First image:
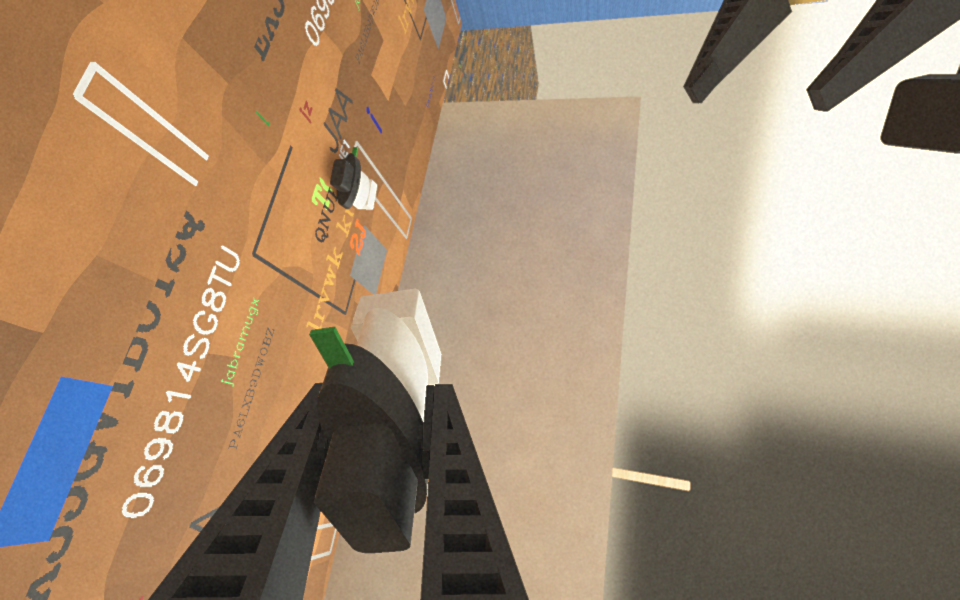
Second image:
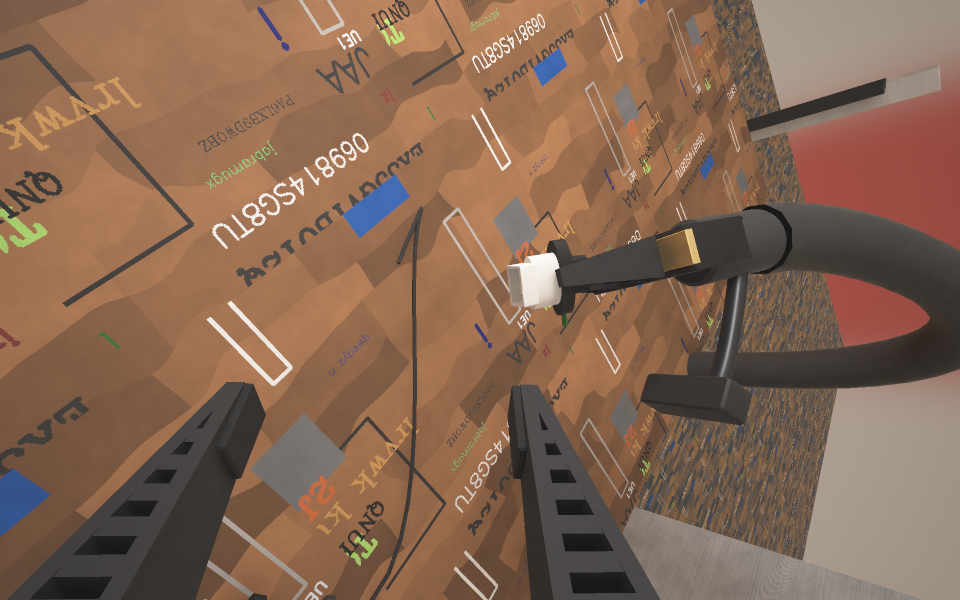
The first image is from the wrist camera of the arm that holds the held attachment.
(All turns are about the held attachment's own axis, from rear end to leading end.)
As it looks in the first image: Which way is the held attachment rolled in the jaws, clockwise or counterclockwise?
counterclockwise
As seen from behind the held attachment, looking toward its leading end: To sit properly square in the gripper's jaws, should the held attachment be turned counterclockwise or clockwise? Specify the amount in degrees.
clockwise, 13°
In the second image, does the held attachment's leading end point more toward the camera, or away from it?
toward
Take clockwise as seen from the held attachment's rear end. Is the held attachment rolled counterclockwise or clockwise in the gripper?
counterclockwise
